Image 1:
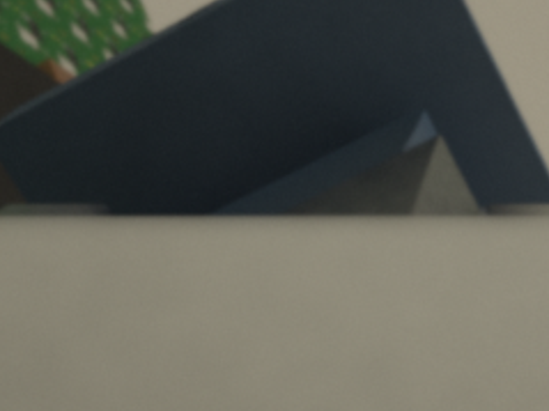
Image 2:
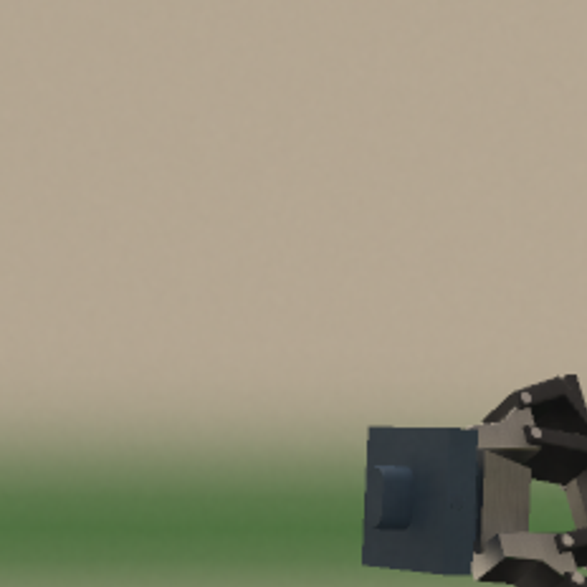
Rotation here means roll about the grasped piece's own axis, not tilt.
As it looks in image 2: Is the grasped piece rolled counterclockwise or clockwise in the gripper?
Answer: Clockwise
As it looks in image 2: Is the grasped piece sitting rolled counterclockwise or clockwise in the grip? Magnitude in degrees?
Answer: Clockwise, 27 degrees
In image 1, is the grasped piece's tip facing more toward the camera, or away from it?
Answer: Away
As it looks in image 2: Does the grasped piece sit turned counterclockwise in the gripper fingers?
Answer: No
